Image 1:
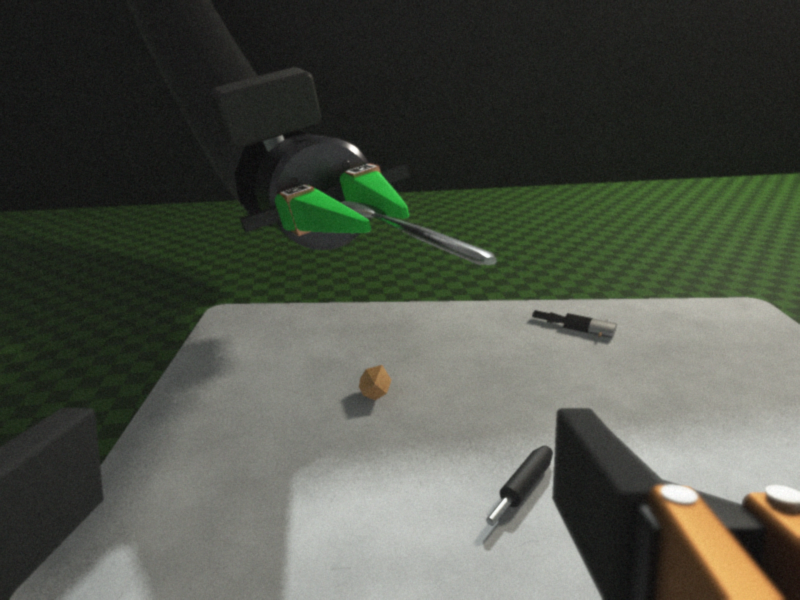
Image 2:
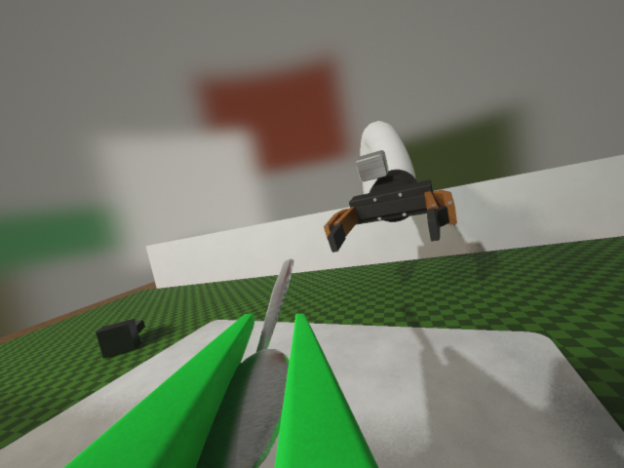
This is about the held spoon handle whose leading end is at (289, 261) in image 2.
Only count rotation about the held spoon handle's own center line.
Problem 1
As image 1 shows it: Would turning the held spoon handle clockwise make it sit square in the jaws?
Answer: No
